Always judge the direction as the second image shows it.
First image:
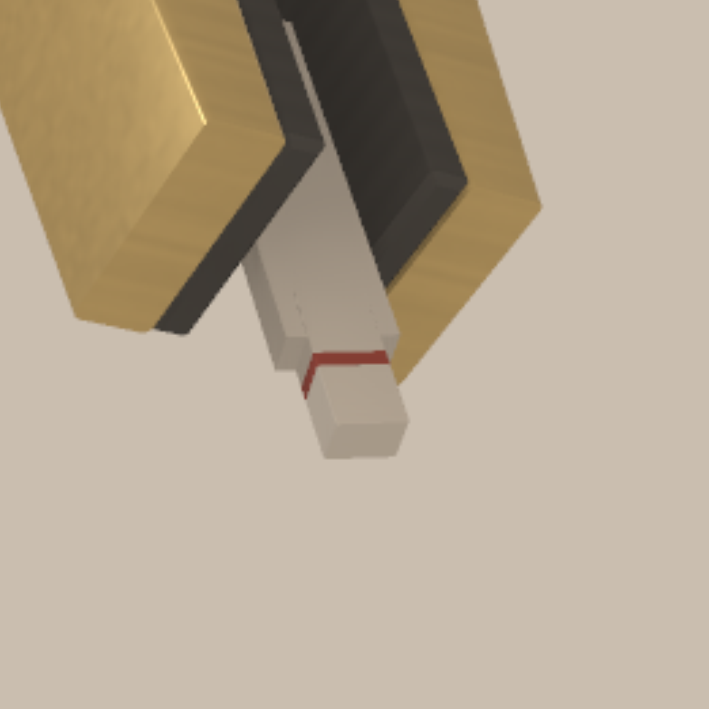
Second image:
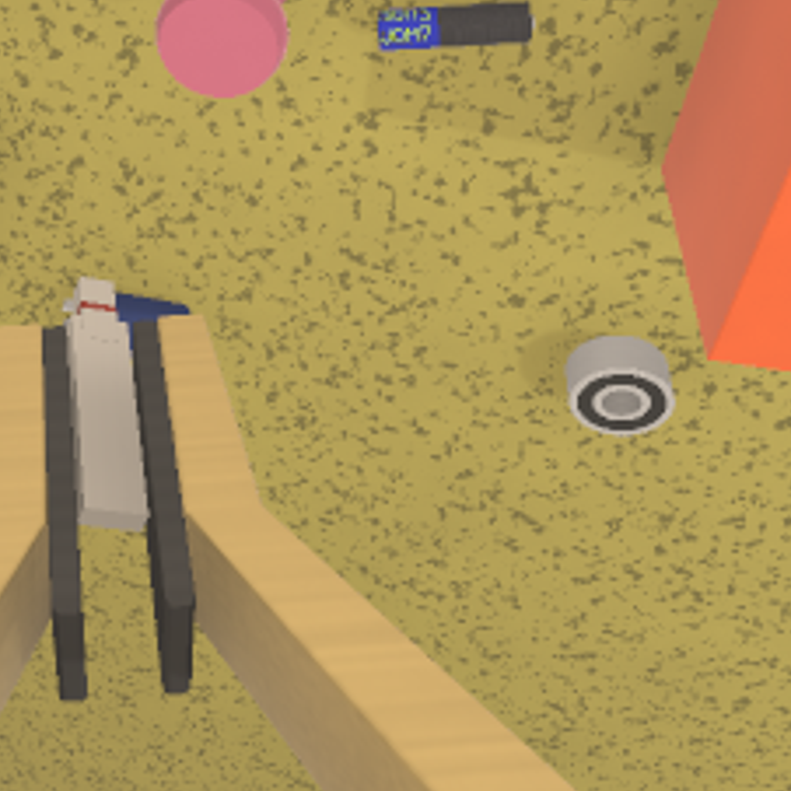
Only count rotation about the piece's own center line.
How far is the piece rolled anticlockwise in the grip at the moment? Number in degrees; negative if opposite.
-18
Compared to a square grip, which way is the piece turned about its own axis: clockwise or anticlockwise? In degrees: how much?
18 degrees clockwise
